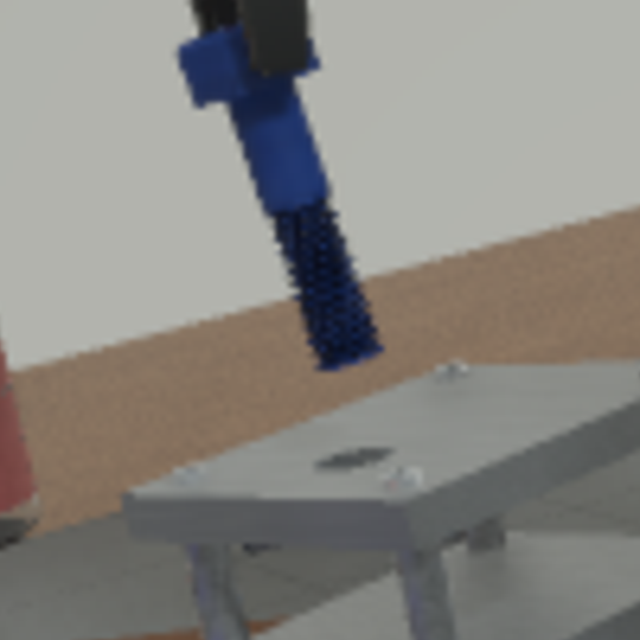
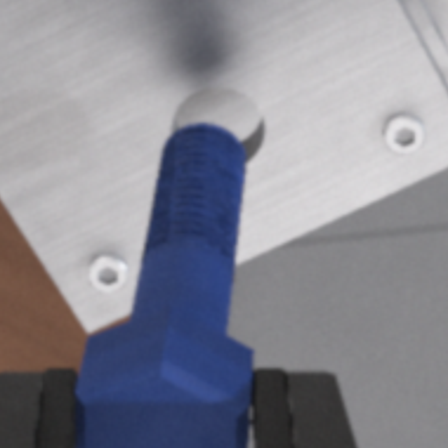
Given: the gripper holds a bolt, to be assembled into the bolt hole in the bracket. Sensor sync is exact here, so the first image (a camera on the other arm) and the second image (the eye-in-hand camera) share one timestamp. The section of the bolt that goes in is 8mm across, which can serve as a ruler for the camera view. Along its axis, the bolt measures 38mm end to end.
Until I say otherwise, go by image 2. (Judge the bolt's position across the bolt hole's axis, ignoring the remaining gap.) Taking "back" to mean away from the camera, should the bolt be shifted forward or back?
back
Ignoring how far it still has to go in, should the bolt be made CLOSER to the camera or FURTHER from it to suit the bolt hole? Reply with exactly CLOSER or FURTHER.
FURTHER
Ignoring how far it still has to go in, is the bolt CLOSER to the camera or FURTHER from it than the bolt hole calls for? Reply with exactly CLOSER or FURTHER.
CLOSER
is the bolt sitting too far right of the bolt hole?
no
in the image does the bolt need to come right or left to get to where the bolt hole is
right
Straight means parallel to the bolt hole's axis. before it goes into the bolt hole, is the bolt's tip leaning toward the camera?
yes
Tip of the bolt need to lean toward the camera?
No
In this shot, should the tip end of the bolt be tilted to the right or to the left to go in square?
It should be tilted to the left.
